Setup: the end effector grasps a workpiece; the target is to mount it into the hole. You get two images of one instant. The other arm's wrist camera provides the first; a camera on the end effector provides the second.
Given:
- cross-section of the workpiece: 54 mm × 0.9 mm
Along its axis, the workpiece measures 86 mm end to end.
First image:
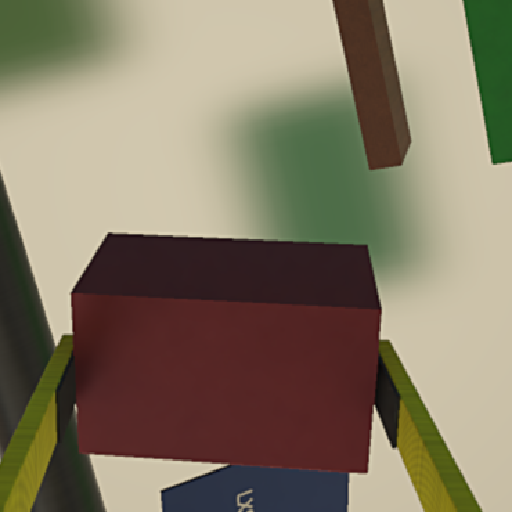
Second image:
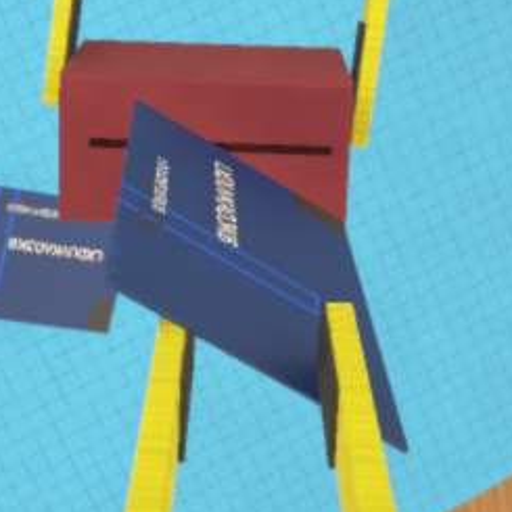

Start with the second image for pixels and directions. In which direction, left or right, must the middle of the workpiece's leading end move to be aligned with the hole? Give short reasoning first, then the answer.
Tip at (240, 162), hole at (210, 146)
Gap along the axis ≈ 8.3 mm
Pushed straight in, it lands at (241, 151)
Its miss has a component of 30.4 px right
Scale that way ≈ 4.4 px/mm
Offset = 30.4 / 4.4 = 6.9 mm
Answer: Left

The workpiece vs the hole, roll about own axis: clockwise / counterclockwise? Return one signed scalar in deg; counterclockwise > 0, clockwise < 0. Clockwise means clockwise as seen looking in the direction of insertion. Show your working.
Across its tip, its midline runs from (141, 103) to (336, 219)
Matched to the hole, that would run from (124, 159) to (356, 164)
So it's rolled about 31° clockwise
Answer: -31

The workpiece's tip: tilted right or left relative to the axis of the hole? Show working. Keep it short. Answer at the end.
Tip at (240, 162)
50 mm back along its center line: (249, 262)
If it were straight, that would be at (238, 242)
The difference has a component of 12.7 px right
At about 5.61 px/mm, that's 12.7 / 5.61 = 2.3 mm
Its back end leans asin(2.3 / 50) = 3° that way, so its tip points left
Answer: Left

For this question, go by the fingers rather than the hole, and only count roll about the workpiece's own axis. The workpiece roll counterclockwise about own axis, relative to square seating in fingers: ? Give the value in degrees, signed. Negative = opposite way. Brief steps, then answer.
Across its tip, its midline runs from (141, 103) to (336, 219)
Square in the fingers, that would run from (124, 159) to (356, 164)
So it's rolled about 31° clockwise
Answer: -31

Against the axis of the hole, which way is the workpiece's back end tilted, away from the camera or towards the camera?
Away

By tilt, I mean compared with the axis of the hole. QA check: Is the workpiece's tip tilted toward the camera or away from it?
The tip is tilted 4° toward the camera.
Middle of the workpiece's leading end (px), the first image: (260, 453)
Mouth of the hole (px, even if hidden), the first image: (233, 425)
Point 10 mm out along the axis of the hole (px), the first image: (232, 459)
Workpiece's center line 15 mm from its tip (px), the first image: (261, 499)
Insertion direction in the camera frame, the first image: [0.01, -0.95, -0.31]
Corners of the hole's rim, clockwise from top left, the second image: (89, 137), (332, 146), (332, 156), (89, 147)
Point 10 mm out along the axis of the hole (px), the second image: (209, 159)
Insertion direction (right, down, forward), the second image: [0.02, -0.20, 0.98]
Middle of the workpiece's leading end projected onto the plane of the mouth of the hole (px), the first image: (261, 425)

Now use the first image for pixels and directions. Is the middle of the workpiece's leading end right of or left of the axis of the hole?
Right

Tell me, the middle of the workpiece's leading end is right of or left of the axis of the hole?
Right
